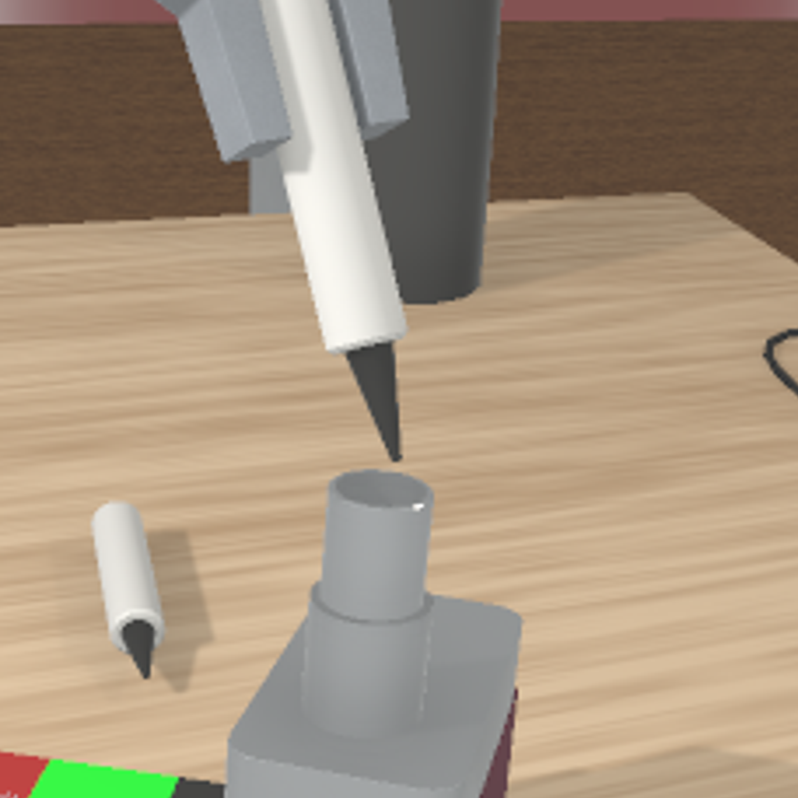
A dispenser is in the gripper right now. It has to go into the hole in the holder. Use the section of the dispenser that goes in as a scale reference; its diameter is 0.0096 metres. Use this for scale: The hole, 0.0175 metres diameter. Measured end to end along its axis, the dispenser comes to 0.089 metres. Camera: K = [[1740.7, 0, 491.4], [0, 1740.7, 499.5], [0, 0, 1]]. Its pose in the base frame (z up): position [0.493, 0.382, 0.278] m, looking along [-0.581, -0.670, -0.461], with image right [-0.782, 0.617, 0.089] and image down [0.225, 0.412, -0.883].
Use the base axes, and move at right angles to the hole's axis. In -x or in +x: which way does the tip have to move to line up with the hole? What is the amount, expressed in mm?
-x, 0.7 mm

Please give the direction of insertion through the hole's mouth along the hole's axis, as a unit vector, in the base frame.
[0.07, 0.06, -1.00]

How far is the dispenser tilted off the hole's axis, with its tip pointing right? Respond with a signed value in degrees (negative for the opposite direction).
18.9

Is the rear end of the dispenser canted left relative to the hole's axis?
yes

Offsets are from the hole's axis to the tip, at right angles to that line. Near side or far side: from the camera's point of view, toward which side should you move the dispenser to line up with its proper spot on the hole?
Far side

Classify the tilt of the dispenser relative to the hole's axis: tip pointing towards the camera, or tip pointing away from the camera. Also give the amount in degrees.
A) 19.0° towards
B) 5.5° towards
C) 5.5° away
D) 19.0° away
A

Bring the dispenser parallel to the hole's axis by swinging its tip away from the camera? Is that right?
yes

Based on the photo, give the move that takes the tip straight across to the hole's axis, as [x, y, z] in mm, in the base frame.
[-0.7, -5.0, -0.4]

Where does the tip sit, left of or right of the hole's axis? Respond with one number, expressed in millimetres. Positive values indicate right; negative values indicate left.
2.5

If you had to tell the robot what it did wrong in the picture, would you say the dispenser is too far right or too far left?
I'd say it's too far right.
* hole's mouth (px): (381, 488)
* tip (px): (396, 461)
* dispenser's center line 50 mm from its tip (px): (332, 198)
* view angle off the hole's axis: 68.0°
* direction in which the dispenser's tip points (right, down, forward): [0.23, 0.97, 0.07]
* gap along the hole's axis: 7.5 mm
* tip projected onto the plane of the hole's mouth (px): (393, 498)
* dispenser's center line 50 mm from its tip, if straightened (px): (421, 197)
